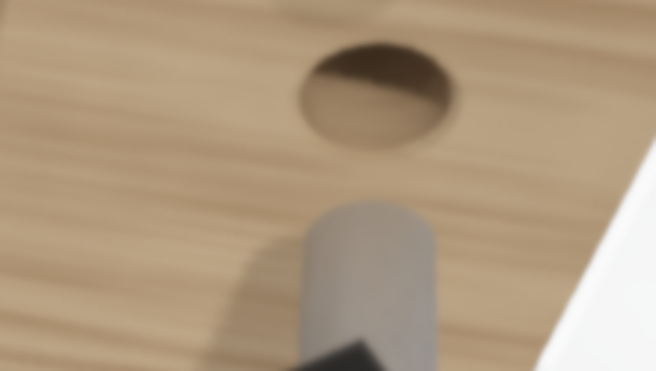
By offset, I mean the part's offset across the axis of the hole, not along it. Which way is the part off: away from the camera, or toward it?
away

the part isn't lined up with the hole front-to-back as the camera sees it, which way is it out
back, away from the camera

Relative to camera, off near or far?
Far
